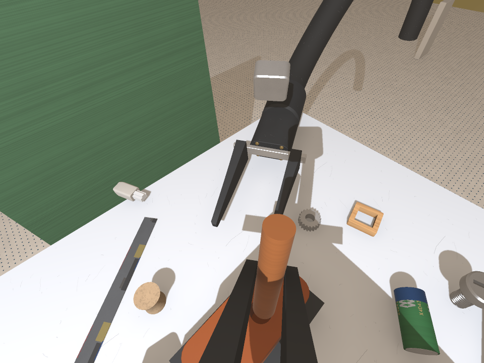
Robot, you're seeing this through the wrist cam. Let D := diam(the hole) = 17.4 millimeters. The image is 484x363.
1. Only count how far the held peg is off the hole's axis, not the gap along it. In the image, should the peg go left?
Yes
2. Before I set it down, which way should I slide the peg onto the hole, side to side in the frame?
Left
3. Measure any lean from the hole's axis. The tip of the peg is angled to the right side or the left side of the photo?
It is angled to the left side.
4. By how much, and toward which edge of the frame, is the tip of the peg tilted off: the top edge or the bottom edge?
10° toward the bottom edge
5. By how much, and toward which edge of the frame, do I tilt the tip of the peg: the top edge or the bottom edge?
10° toward the top edge
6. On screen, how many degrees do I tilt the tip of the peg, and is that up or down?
10°, up
